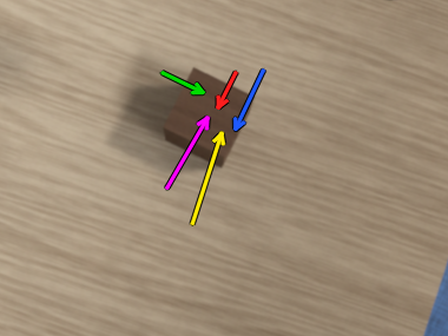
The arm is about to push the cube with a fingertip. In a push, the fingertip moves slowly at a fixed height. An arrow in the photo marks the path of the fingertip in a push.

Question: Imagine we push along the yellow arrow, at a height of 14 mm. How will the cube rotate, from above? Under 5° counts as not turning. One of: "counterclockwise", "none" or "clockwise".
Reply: counterclockwise
